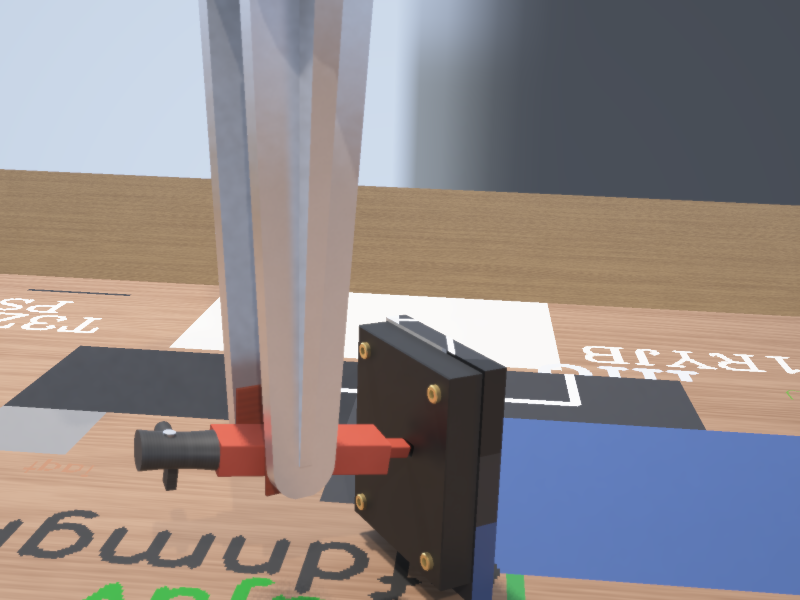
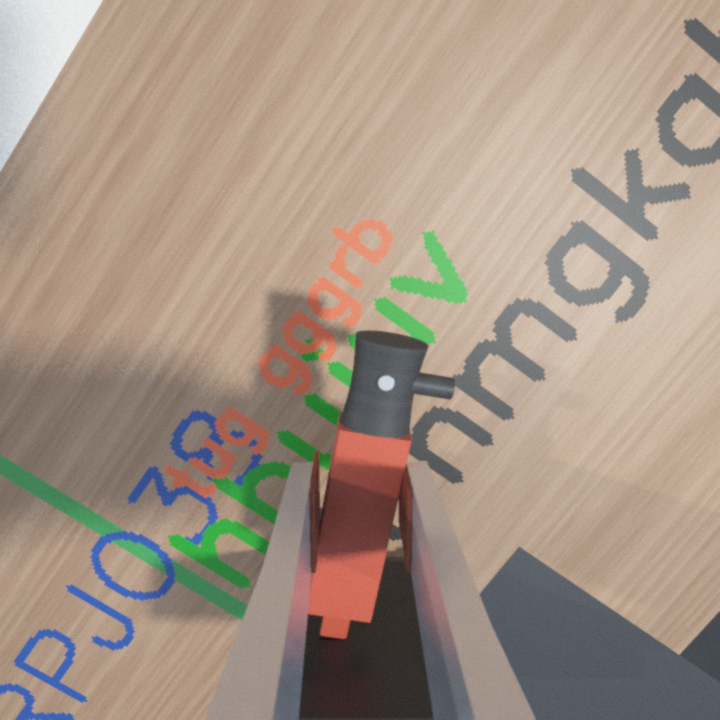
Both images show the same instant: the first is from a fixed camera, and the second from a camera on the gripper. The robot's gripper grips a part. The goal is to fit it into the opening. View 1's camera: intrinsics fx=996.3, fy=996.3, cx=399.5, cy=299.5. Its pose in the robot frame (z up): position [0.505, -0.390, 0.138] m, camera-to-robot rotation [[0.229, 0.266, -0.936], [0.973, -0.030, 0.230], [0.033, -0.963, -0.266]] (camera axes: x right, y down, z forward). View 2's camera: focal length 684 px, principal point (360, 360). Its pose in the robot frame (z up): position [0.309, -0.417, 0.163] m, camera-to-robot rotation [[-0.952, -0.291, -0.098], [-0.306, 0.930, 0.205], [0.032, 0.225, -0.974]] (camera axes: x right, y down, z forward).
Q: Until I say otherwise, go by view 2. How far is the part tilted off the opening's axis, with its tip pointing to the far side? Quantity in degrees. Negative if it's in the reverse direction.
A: 7
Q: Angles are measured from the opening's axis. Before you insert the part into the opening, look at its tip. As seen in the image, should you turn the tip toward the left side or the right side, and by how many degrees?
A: The right side, 8 degrees
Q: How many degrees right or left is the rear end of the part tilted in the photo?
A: 8° right.
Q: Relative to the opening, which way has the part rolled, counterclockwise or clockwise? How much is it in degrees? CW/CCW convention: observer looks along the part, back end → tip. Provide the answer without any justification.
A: clockwise, 1 degree
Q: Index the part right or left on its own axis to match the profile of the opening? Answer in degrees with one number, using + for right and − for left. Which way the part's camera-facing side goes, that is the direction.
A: 1
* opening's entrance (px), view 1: (407, 448)
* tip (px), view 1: (405, 448)
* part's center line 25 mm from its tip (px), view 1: (309, 449)
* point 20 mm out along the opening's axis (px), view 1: (335, 462)
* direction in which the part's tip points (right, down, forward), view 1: [0.92, 0.05, 0.39]
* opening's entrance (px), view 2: (333, 634)
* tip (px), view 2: (333, 631)
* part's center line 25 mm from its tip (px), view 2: (353, 530)
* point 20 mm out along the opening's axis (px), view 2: (335, 547)
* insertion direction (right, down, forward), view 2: [-0.03, 0.97, 0.22]
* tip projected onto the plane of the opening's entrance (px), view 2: (333, 634)
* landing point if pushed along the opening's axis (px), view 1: (408, 448)
